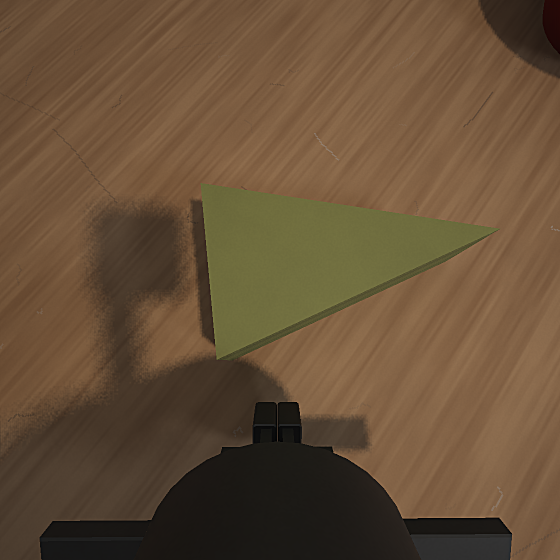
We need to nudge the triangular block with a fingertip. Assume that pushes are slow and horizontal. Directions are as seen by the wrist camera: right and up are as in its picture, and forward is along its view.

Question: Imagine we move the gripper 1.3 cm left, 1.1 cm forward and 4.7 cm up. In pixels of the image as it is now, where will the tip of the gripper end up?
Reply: [246, 313]

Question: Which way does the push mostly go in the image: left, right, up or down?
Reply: up

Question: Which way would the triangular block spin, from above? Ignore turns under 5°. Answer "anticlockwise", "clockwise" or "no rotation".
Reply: clockwise
